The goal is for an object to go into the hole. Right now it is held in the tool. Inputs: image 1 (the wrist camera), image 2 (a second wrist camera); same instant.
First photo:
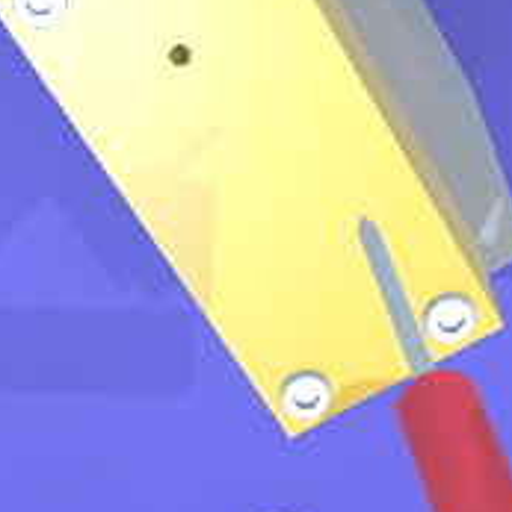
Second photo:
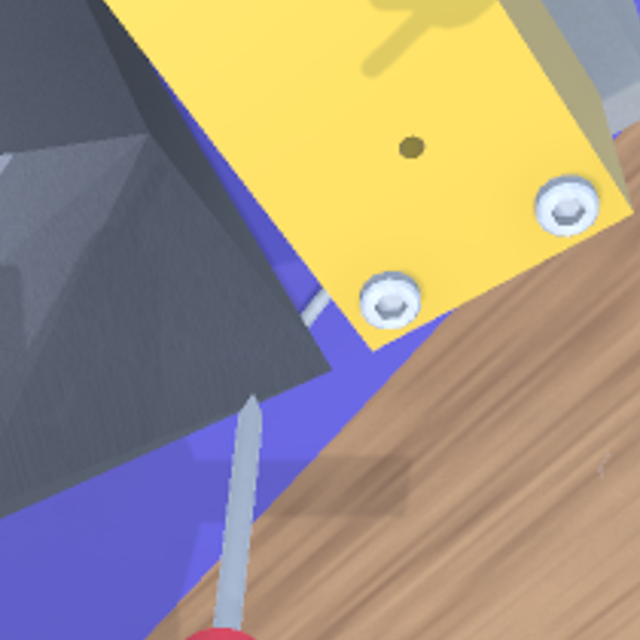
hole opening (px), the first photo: (180, 55)
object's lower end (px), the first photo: (362, 216)
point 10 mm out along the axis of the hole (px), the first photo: (182, 86)
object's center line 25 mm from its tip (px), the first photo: (411, 339)
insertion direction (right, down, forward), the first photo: [0.00, -0.62, 0.79]
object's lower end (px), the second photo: (253, 396)
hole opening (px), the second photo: (411, 147)
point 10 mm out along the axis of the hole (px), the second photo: (419, 198)
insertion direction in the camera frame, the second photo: [0.00, -0.65, 0.76]
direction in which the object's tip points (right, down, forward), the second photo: [0.09, -0.62, 0.78]
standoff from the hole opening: 43.9 mm
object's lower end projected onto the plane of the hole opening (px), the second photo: (241, 147)
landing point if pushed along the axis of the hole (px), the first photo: (327, 60)

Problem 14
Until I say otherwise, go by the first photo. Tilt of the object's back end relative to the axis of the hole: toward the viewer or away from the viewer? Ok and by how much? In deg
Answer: away, 3 degrees

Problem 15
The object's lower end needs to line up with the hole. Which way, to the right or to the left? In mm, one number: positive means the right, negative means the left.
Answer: -17.8

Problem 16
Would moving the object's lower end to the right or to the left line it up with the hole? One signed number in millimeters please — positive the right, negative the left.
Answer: -17.8

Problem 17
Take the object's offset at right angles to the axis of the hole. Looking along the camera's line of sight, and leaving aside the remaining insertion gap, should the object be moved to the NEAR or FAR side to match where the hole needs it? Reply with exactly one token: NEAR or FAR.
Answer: NEAR

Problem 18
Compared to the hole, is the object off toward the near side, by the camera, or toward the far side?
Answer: Toward the far side, 3.7 mm.
